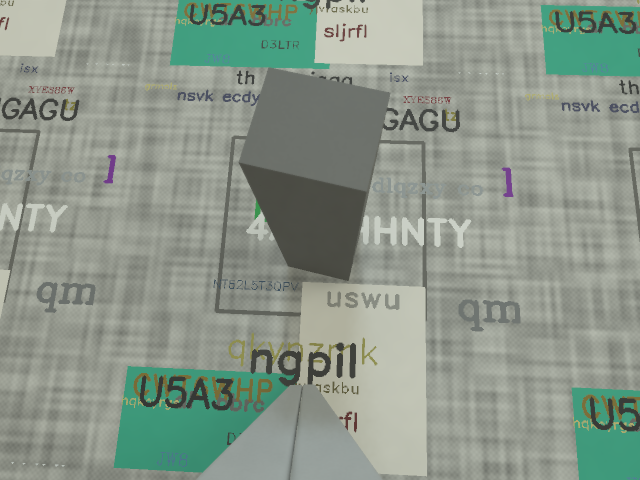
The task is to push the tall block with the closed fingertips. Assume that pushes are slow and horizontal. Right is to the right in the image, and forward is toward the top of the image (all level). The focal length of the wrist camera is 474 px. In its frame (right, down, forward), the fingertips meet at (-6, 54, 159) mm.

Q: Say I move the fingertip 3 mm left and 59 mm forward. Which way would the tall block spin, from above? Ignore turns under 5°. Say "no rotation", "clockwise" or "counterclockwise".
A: clockwise
